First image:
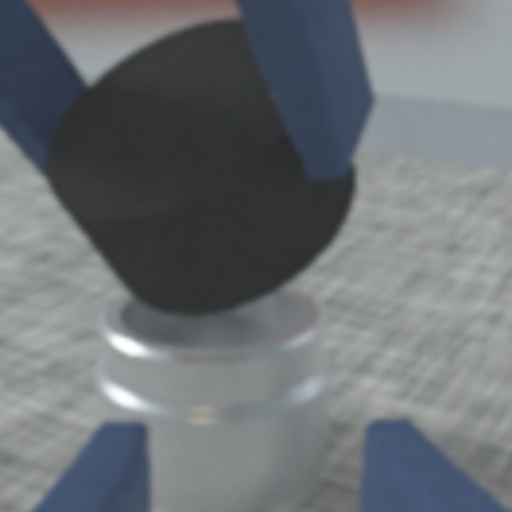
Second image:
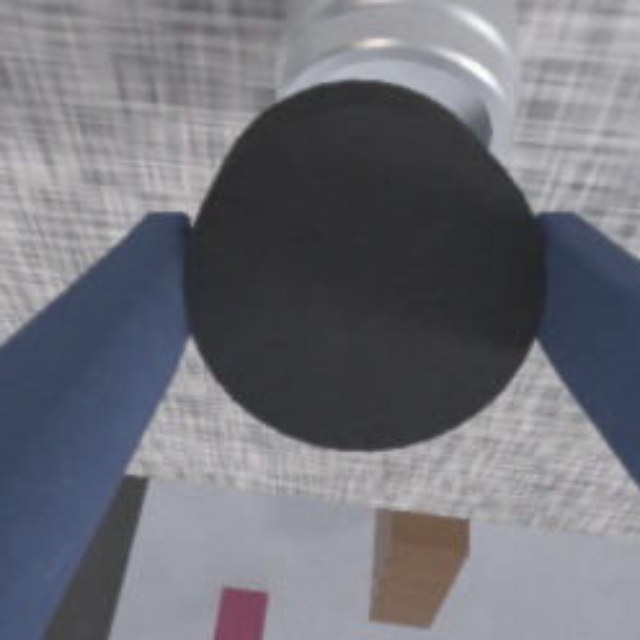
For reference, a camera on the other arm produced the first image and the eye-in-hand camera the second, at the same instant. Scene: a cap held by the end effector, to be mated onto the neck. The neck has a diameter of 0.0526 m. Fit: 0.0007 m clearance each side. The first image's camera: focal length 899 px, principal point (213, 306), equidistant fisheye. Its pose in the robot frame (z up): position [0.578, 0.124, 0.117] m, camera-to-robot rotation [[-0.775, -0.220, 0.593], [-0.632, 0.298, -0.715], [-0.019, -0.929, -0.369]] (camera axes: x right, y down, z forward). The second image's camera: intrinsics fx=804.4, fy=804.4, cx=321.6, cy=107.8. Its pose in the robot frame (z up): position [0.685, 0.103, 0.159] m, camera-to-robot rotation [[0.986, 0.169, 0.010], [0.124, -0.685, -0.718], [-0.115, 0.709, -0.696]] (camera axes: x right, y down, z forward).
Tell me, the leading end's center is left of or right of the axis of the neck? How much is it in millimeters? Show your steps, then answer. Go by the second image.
Leading end at (356, 225), neck at (392, 133)
Gap along the axis ≈ 25.6 mm
Pushed straight on, it lands at (366, 131)
Its miss has a component of 25.8 px left
Scale that way ≈ 4.56 px/mm
Offset = 25.8 / 4.56 = 5.7 mm
Answer: Left, 5.7 mm
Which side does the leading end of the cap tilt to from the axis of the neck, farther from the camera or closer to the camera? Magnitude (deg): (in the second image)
Farther, 35 degrees
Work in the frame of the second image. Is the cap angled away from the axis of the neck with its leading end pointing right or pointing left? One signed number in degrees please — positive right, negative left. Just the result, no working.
-5
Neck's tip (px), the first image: (211, 311)
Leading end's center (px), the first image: (230, 208)
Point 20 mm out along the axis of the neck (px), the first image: (209, 229)
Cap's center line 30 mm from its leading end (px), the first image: (172, 110)
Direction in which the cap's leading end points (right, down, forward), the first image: [0.40, 0.59, 0.70]
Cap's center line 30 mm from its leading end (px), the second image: (364, 285)
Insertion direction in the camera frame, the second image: [0.11, -0.71, 0.70]
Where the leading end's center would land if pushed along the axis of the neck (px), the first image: (231, 315)
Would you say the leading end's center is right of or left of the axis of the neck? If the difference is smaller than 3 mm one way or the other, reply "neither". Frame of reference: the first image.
Right
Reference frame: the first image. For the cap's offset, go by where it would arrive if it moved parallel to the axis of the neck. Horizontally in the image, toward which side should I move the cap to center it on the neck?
The left.
